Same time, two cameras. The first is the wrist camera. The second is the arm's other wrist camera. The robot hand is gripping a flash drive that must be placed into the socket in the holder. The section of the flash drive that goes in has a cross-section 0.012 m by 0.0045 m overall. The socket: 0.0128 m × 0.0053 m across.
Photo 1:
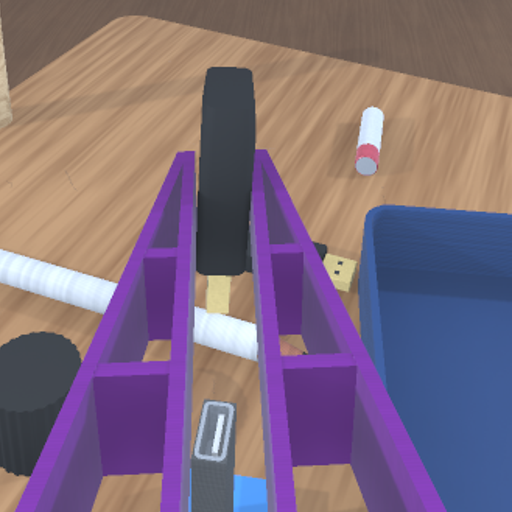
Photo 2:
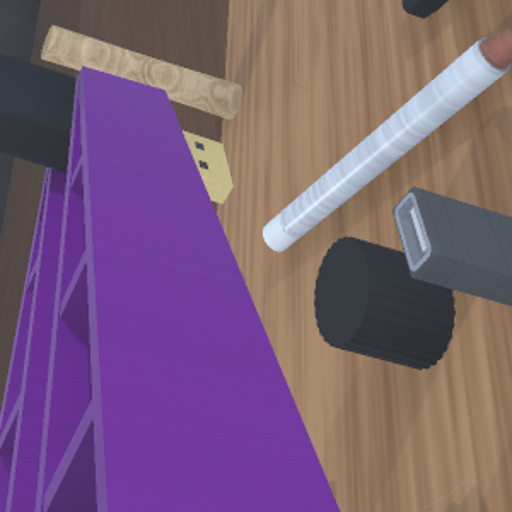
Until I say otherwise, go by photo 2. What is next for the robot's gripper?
Twist the flash drive 10° clockwise, as seen from its tail end. Then slide it straight in.
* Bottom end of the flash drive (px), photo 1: (217, 292)
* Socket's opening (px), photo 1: (214, 430)
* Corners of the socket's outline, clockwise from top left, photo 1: (208, 404), (230, 407), (221, 457), (197, 454)
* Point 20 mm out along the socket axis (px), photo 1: (215, 366)
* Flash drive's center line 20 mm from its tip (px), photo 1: (222, 215)
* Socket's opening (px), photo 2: (412, 230)
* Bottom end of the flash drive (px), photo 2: (223, 173)
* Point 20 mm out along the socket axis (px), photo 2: (322, 203)
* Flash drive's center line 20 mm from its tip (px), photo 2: (125, 141)
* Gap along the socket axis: 41.1 mm
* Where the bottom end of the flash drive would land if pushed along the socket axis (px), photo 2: (412, 230)
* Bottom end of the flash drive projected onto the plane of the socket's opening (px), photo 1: (214, 429)
